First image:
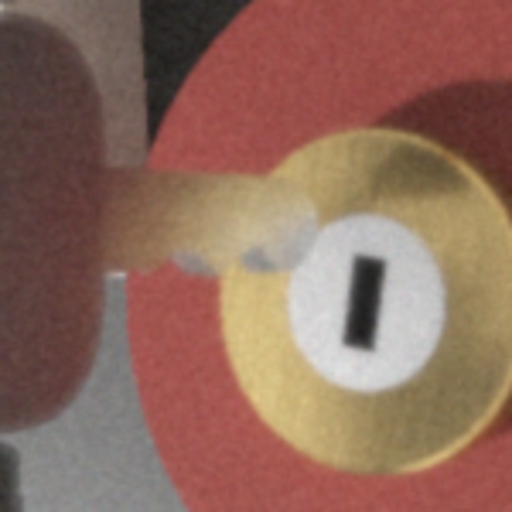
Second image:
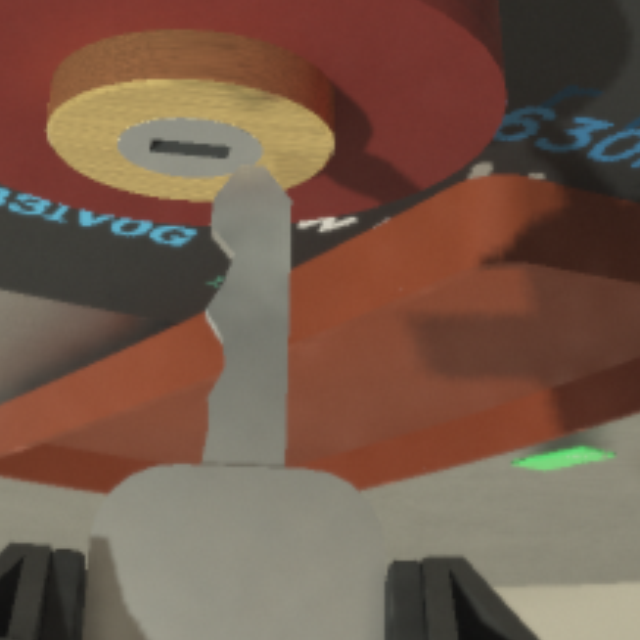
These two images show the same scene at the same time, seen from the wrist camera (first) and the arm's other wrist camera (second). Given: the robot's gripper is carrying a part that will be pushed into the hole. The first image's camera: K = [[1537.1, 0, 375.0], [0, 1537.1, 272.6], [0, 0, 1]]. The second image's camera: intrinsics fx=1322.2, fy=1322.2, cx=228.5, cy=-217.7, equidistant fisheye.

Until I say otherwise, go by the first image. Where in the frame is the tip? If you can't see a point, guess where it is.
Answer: (302, 226)
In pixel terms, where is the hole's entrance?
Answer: (364, 302)
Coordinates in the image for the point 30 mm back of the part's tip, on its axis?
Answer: (21, 223)
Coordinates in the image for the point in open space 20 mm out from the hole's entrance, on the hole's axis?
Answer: (213, 315)
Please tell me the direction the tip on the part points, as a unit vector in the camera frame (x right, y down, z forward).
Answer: [0.45, -0.02, 0.89]
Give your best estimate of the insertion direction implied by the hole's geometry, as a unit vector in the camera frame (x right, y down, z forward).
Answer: [0.44, -0.02, 0.90]
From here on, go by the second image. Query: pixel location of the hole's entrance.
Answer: (189, 148)
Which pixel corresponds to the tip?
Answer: (252, 171)
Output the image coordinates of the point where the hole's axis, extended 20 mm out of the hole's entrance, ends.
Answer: (176, 374)
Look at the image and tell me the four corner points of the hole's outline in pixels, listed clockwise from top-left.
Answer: (151, 138), (231, 145), (227, 158), (149, 151)
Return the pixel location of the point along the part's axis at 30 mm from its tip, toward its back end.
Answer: (238, 534)
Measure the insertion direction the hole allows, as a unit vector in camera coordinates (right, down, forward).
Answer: [0.04, -0.76, 0.64]
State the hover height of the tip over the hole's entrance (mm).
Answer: 3 mm
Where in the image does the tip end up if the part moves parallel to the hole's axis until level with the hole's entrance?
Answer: (253, 134)
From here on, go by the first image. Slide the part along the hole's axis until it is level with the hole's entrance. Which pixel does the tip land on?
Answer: (324, 226)
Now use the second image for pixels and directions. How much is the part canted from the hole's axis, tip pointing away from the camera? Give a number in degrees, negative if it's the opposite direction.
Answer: 0.5
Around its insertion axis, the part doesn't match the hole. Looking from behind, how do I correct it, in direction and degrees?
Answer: Clockwise by 7.7°
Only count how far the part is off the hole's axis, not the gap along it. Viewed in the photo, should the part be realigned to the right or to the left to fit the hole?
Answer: Left
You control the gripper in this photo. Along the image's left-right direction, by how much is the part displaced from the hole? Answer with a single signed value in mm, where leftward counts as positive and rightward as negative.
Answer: -5 mm
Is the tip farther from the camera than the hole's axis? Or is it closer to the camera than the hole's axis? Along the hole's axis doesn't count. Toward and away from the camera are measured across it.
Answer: Closer
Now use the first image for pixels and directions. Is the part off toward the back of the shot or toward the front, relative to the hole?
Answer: Toward the back
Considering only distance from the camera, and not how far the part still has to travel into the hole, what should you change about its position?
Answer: Move it closer to the camera
